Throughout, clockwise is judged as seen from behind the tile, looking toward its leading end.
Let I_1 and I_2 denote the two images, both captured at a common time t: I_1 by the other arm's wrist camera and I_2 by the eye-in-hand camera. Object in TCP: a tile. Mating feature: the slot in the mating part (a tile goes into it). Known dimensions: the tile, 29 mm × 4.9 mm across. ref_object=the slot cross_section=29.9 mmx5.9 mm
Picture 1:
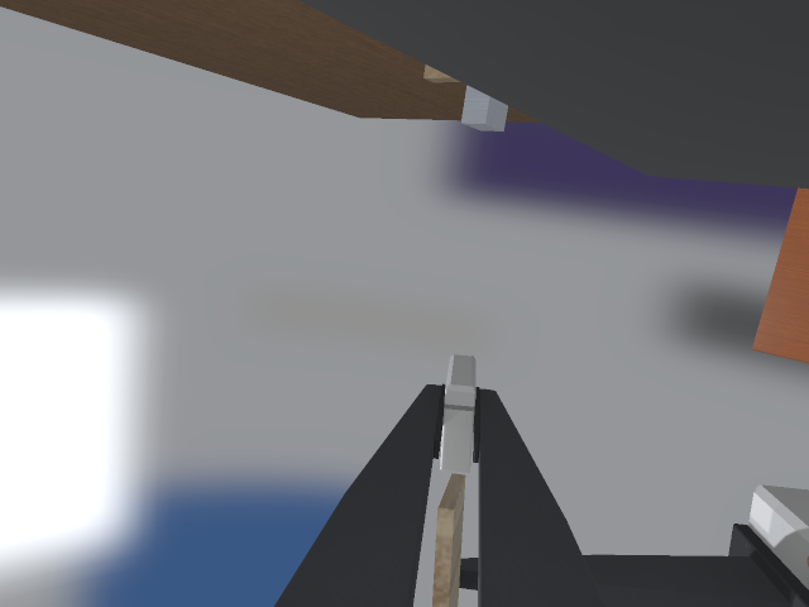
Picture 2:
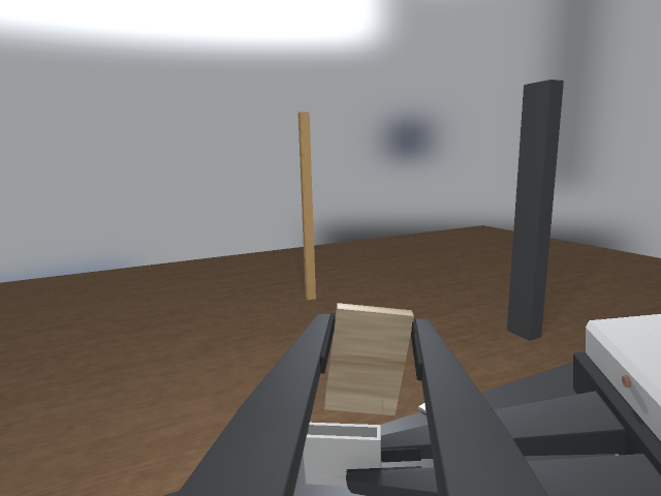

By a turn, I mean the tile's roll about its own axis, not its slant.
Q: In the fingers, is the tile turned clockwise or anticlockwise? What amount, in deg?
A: 6.2 degrees anticlockwise
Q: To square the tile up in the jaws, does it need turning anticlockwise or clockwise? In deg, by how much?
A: 6.2 degrees clockwise
